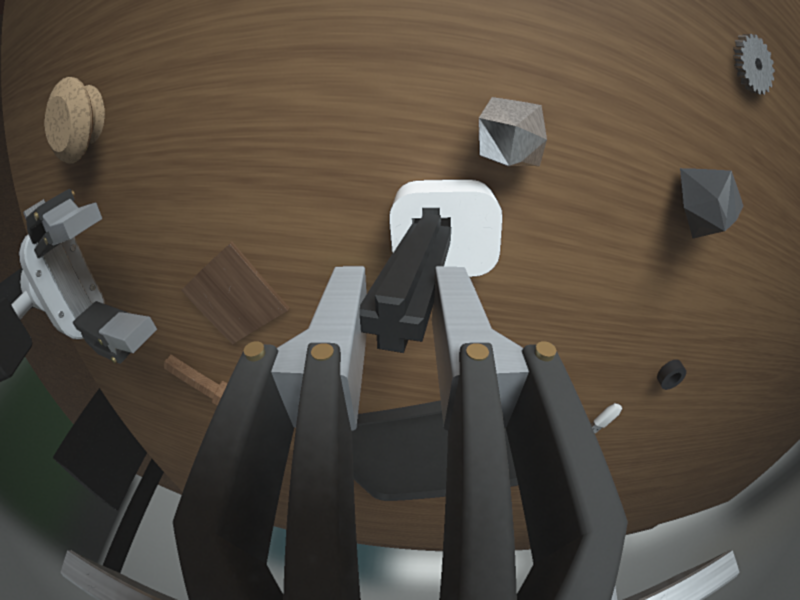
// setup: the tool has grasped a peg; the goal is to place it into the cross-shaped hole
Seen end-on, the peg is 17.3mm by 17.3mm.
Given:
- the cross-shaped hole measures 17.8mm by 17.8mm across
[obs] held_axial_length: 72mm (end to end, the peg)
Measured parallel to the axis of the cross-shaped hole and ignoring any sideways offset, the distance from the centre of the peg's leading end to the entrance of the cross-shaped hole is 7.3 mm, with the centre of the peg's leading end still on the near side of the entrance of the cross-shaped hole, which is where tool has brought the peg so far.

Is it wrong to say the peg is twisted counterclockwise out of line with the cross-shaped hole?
Yes

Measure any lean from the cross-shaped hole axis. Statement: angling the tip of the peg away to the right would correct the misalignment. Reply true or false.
false

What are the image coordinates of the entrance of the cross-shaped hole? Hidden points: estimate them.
(431, 225)

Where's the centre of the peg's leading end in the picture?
(431, 232)

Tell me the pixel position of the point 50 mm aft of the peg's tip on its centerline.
(407, 287)

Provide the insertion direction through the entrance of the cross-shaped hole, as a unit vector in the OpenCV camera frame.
[0.08, -0.56, 0.82]

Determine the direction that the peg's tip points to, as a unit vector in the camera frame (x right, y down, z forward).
[0.23, -0.51, 0.83]

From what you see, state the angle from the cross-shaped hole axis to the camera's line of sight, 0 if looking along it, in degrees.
22°

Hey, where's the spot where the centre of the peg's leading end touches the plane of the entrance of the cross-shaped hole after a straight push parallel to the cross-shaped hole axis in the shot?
(431, 226)

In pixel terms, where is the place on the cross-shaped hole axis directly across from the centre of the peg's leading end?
(431, 231)

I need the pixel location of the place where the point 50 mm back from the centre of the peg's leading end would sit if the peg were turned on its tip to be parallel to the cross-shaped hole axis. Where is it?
(432, 295)

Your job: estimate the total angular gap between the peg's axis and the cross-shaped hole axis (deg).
9°
